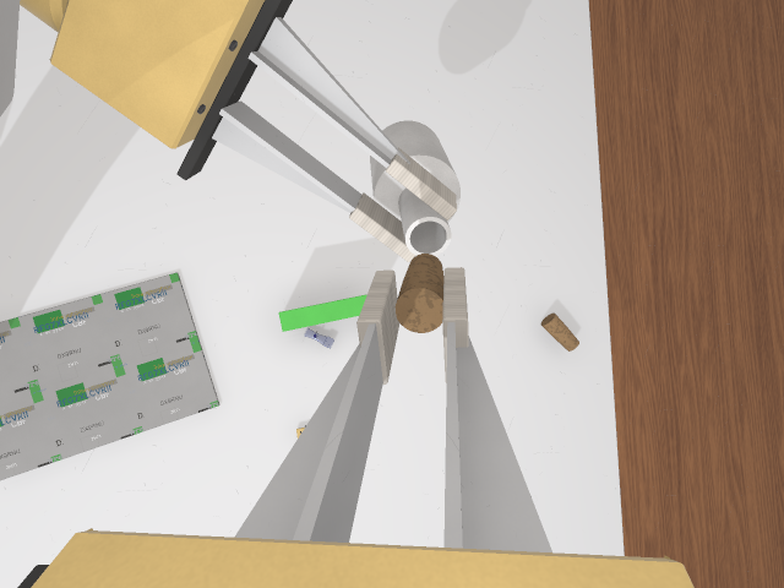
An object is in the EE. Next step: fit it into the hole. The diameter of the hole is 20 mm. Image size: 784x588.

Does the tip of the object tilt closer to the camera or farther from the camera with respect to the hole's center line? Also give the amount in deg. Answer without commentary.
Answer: 13° farther

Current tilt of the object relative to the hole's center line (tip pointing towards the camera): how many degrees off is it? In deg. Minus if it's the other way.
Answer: -13

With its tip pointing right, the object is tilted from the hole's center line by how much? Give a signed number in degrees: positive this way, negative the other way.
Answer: 8

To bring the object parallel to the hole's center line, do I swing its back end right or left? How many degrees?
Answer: 8° right

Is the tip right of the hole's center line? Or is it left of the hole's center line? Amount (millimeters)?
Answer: 5.3 mm left
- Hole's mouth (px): (428,237)
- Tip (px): (425,269)
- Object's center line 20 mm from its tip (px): (423,286)
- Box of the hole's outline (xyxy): [410, 221, 446, 253]
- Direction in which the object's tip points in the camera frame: [0.12, -0.44, 0.89]
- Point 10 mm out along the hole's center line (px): (431,247)
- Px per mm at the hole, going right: 1.9
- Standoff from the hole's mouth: 29.3 mm
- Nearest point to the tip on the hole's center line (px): (436,267)
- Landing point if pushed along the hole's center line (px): (418,239)
